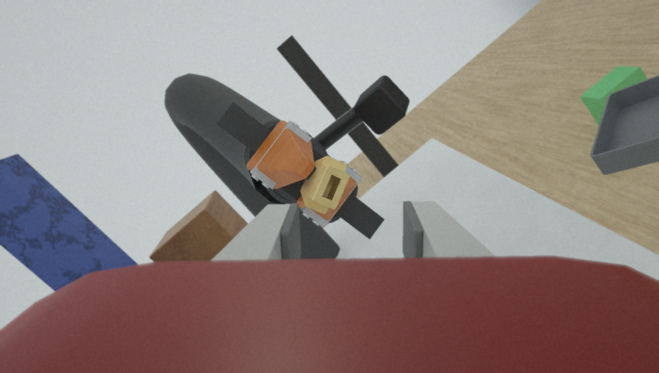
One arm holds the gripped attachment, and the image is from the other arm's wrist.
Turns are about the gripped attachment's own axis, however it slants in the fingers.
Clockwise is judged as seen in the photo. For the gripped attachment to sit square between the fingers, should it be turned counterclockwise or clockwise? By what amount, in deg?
13° clockwise
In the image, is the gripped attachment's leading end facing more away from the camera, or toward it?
Toward
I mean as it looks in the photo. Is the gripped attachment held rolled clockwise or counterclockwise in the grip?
Counterclockwise
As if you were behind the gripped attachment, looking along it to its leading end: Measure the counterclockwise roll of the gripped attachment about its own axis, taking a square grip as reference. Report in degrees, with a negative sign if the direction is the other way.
-13
